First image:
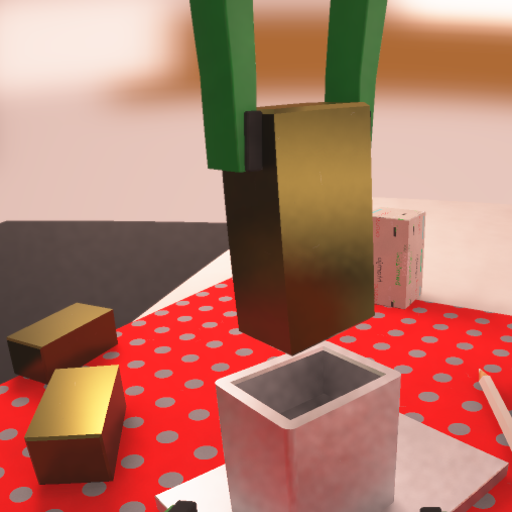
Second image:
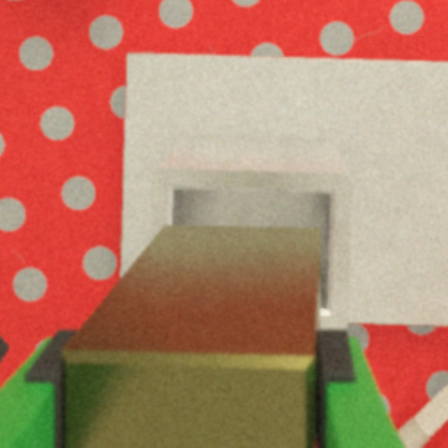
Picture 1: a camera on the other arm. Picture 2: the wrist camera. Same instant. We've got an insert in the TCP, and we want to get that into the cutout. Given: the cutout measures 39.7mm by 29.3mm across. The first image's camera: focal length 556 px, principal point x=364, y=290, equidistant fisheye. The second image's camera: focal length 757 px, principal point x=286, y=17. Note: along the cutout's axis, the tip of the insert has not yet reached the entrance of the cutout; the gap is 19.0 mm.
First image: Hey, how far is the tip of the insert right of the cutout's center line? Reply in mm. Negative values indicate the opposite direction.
0.1

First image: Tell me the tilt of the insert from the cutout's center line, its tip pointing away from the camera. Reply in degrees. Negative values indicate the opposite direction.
2

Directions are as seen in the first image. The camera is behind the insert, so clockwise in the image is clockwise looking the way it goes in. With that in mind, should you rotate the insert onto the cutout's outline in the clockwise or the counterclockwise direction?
Rotate it in the clockwise direction.

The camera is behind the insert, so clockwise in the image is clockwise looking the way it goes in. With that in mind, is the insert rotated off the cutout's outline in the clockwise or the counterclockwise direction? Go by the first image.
It's rotated off in the counterclockwise direction.

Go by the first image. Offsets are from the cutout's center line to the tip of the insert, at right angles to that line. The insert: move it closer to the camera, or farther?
Farther

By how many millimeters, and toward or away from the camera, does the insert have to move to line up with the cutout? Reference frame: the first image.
1.1 mm away from the camera.

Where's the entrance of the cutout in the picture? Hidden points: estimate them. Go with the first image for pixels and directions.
x=308, y=378

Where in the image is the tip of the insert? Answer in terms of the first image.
x=307, y=326

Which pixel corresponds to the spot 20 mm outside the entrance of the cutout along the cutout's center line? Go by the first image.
x=307, y=322

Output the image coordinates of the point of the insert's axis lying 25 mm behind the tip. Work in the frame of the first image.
x=302, y=250

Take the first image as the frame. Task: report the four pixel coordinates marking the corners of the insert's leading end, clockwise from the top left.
x=244, y=334, x=320, y=302, x=369, y=319, x=292, y=356

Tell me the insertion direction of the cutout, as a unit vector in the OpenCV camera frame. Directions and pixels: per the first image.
[-0.02, 0.95, 0.32]

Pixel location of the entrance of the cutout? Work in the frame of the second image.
x=249, y=250

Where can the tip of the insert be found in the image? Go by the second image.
x=242, y=280

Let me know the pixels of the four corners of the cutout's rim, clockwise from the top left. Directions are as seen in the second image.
x=172, y=189, x=330, y=194, x=327, y=311, x=169, y=306

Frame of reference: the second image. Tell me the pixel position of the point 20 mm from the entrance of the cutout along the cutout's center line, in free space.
x=245, y=277

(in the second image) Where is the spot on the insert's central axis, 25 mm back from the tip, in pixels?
x=227, y=324

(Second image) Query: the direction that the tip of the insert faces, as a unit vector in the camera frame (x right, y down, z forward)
[0.06, 0.01, 1.00]

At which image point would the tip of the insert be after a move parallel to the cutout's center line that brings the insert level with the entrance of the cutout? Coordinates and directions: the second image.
x=247, y=253

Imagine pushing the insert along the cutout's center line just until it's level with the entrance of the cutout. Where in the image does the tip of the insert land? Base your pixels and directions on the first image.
x=309, y=380
